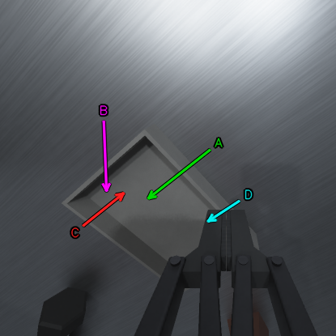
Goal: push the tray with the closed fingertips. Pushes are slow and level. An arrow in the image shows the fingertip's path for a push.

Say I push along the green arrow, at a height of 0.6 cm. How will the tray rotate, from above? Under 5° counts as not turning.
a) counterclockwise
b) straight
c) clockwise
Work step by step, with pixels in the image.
The push goes from (209, 150) to (148, 198).
In the image, it goes mostly left.
The center of mass is at (170, 216).
The push's line passes above the center of mass.
Pushing left, above the center of mass, turns it counterclockwise.
Answer: a
